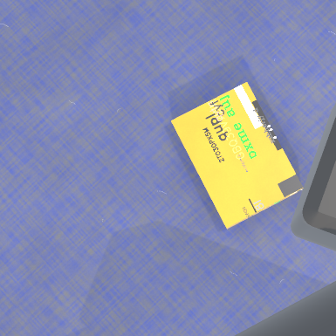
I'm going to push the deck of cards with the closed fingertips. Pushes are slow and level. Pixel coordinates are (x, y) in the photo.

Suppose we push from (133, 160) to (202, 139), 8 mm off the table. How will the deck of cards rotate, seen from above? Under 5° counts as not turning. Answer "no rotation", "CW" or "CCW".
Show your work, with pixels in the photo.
In the photo, it goes mostly right.
The center of mass is at (236, 155).
The push's line passes above the center of mass.
Pushing right, above the center of mass, turns it clockwise.
Answer: CW
